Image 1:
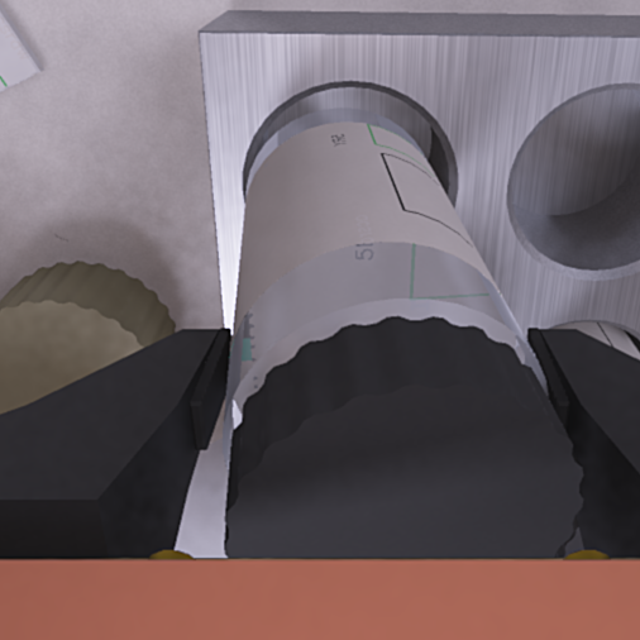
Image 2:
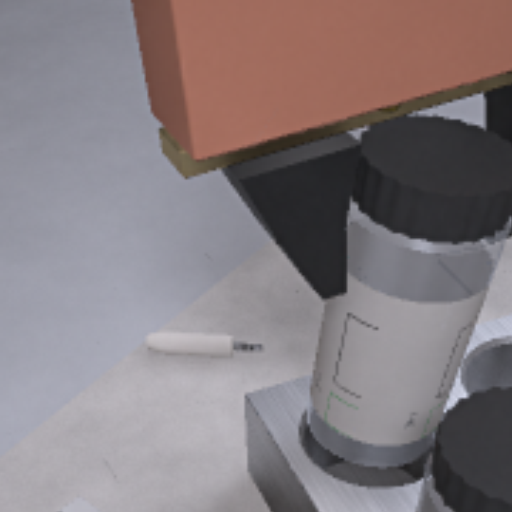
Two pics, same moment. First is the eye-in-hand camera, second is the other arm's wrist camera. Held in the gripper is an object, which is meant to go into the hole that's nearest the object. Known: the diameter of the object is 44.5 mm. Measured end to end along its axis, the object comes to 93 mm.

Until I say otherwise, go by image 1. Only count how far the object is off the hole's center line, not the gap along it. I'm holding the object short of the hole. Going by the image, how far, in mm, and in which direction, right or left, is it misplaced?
2.7 mm, left
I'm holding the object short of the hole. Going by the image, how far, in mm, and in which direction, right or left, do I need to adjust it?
2.7 mm, right
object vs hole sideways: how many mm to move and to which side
2.7 mm, right
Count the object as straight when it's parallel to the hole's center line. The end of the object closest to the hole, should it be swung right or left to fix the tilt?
It should be swung right.
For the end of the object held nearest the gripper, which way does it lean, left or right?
right
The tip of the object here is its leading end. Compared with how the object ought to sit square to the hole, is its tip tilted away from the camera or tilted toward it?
Toward it
